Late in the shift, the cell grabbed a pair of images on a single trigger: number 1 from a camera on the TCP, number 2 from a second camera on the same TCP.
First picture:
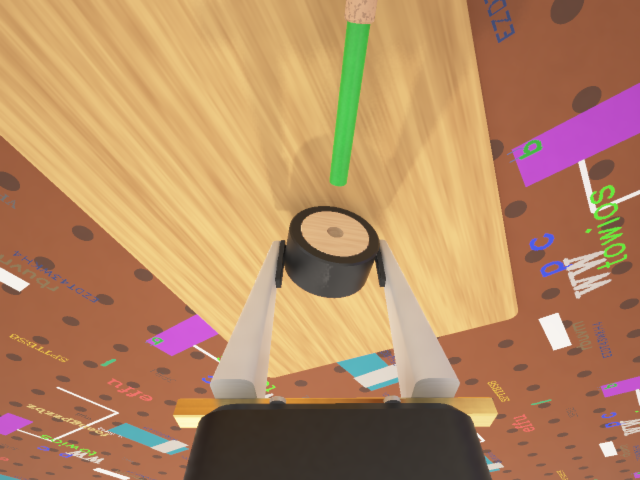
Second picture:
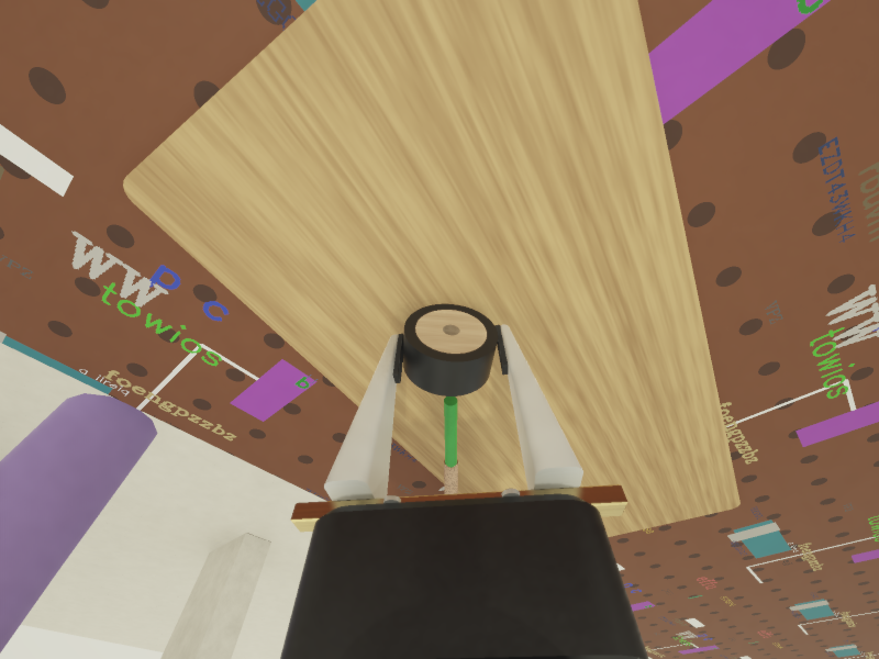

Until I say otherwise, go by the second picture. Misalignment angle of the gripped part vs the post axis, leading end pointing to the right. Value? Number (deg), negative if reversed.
-6
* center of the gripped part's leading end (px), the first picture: [335, 232]
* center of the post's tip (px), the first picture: [338, 181]
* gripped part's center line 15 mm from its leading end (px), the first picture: [329, 255]
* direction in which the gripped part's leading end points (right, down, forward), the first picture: [0.19, -0.75, -0.63]
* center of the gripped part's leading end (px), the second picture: [446, 364]
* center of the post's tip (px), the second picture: [450, 400]
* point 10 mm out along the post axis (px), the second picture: [450, 387]
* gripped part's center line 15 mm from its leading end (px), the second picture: [449, 341]
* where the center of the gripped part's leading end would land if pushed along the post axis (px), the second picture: [447, 401]
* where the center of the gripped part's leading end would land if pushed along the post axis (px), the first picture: [342, 182]
